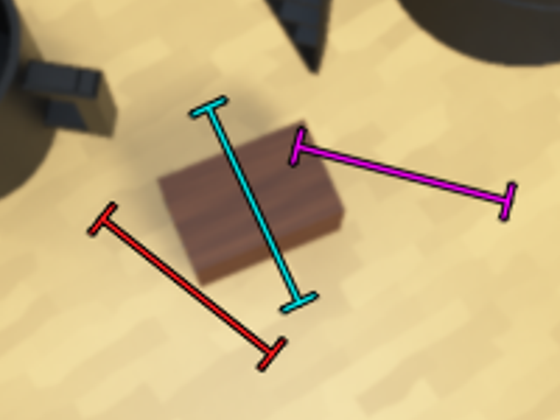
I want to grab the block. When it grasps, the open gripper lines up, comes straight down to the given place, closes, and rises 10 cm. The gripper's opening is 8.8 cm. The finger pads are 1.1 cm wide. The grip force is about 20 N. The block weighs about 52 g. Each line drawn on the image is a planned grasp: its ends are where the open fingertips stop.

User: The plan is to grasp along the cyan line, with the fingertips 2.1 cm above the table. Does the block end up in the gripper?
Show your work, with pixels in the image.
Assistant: Open fingertips: [208, 107] and [299, 302]
Way in: clear.
The fingers overlap it by 1.4 cm from their tips.
Width at the pads: 3.9 cm
Once gripped, the pads press on it head-on.
Weight: about 52 g
Center of mass: [251, 205], 0.1 cm horizontally from the middle of where it's gripped
The pads can hold that.
Answer: Yes.
